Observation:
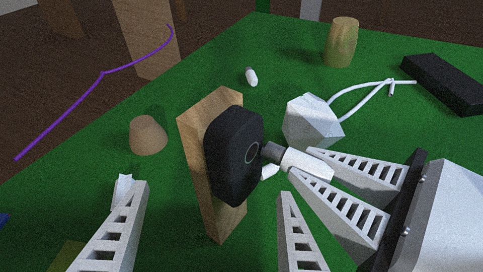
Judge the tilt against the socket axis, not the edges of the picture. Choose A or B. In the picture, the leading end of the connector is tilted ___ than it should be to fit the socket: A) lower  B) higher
A

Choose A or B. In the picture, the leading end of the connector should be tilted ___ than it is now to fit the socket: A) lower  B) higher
B

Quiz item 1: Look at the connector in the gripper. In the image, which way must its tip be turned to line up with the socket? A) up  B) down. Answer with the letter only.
A

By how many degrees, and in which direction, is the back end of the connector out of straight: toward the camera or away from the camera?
8.9°, away from the camera

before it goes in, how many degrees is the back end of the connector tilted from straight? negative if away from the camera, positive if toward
-8.9°

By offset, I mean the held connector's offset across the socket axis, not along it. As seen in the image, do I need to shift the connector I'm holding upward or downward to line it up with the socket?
downward

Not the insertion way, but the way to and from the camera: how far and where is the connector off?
9 mm too far from the camera

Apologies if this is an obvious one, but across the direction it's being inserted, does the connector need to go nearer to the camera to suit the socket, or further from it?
nearer

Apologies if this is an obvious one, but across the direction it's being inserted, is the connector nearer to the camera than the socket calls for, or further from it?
further
